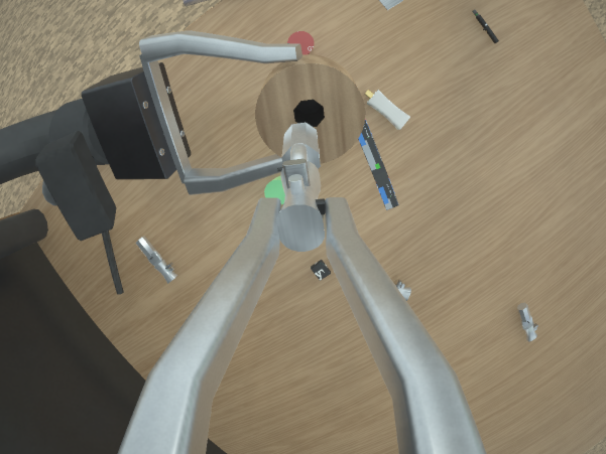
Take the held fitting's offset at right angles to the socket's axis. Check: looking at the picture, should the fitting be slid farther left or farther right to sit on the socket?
Farther right
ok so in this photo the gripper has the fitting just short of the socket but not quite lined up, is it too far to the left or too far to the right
too far to the left
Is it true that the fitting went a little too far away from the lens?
Yes
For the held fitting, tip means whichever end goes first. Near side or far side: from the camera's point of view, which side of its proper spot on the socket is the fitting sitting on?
Far side
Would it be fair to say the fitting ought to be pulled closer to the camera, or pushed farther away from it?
pulled
